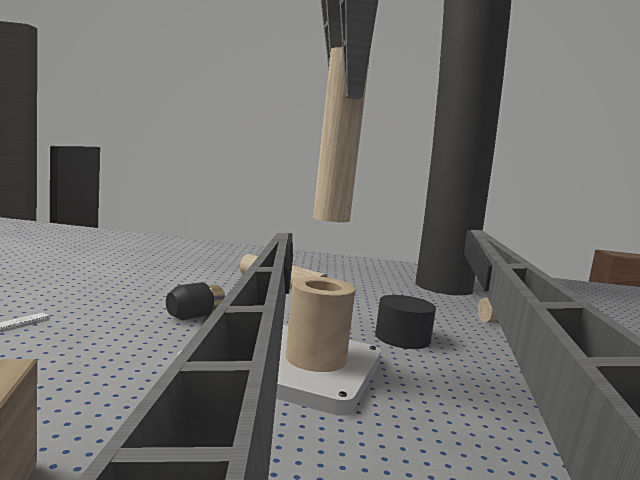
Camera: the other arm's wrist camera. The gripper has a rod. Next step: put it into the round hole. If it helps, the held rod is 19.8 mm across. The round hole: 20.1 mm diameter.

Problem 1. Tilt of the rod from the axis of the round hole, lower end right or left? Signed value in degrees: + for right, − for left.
0
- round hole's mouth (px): [324, 285]
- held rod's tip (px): [331, 219]
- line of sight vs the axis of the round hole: 75 degrees
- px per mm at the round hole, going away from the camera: 0.5
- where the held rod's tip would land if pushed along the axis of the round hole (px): [324, 285]
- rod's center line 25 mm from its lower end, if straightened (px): [336, 172]
